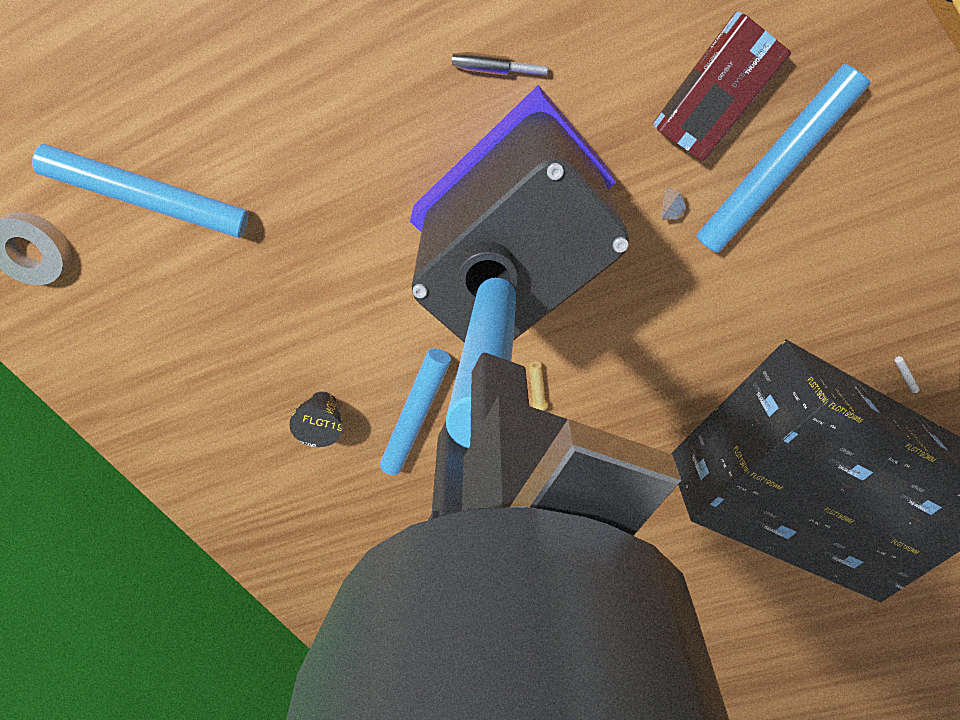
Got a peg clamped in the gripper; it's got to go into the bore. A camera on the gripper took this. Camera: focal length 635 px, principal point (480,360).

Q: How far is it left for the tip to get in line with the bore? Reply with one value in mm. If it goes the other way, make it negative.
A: 3.1
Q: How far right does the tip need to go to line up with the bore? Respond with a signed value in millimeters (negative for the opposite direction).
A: -3.1
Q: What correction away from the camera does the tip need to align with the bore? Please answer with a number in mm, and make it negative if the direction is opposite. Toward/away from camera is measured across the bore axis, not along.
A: -6.1
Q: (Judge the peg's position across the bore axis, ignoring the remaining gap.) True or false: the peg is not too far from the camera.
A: False
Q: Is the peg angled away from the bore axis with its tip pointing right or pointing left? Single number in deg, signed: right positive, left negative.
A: 4
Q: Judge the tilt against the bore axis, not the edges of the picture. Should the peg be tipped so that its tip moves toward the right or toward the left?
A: Its tip should move toward the left.
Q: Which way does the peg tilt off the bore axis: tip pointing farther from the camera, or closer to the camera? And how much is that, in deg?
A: Farther, 11°
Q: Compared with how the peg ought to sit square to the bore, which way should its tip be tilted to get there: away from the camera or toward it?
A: Toward it
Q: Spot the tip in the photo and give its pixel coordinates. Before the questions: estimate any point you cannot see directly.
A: (496,296)
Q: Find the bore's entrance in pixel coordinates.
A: (487,280)
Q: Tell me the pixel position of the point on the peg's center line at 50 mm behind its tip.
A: (488,348)
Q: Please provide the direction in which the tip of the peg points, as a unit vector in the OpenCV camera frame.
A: [0.07, -0.41, 0.91]
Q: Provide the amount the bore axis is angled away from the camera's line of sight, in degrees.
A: 28°
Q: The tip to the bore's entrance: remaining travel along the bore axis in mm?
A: 1.5 mm
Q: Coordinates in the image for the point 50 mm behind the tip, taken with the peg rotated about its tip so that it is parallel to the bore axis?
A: (499,373)
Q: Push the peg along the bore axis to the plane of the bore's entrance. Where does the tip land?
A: (496,294)
